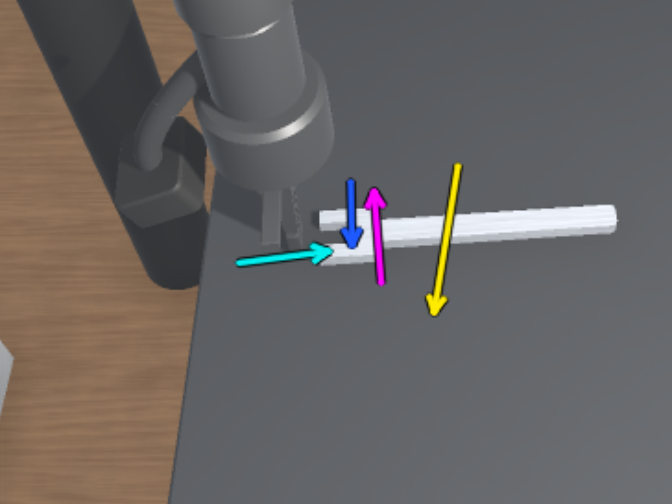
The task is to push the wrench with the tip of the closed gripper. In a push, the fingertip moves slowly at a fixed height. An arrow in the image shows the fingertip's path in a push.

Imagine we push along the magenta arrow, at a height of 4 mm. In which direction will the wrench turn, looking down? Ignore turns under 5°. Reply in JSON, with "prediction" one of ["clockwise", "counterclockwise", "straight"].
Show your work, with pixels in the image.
The push goes from (381, 282) to (374, 191).
In the image, it goes mostly up.
The center of mass is at (454, 229).
The push's line passes left of the center of mass.
Pushing up, left of the center of mass, turns it clockwise.
Answer: {"prediction": "clockwise"}
